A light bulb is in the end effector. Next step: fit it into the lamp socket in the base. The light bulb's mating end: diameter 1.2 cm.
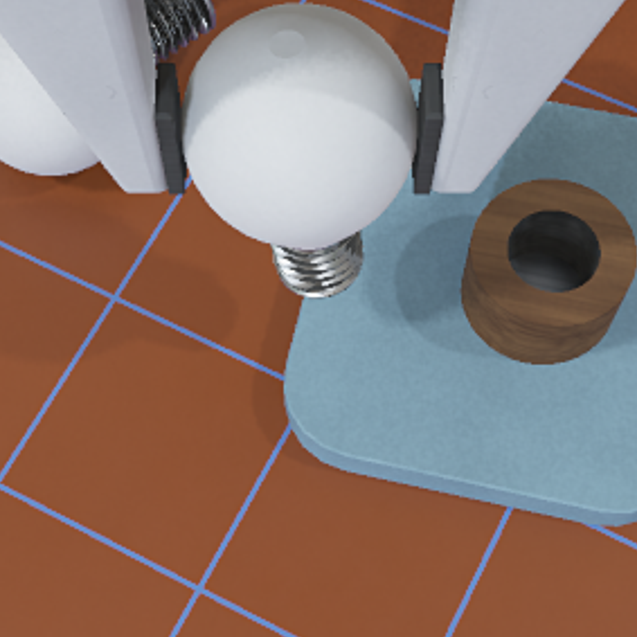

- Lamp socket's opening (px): [553, 250]
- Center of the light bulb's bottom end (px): [319, 262]
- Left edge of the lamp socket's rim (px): [507, 243]
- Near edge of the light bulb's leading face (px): [311, 299]
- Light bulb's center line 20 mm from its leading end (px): [305, 169]
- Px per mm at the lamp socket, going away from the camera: 6.4
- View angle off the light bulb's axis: 33.9°
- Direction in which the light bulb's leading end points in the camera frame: [0.10, 0.43, 0.90]
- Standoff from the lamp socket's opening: 3 mm
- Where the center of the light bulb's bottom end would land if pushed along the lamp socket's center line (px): [319, 274]

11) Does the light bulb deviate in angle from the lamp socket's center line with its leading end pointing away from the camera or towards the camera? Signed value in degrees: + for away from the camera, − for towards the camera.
-4.4

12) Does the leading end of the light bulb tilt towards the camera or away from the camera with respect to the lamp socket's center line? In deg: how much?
4.4° towards

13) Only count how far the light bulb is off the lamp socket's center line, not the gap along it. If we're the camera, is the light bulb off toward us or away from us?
toward us

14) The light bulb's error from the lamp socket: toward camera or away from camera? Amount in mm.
Toward camera, 9 mm.

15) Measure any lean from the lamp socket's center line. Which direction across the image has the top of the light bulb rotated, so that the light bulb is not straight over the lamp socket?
Left

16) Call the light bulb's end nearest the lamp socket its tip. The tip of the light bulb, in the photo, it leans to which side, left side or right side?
right
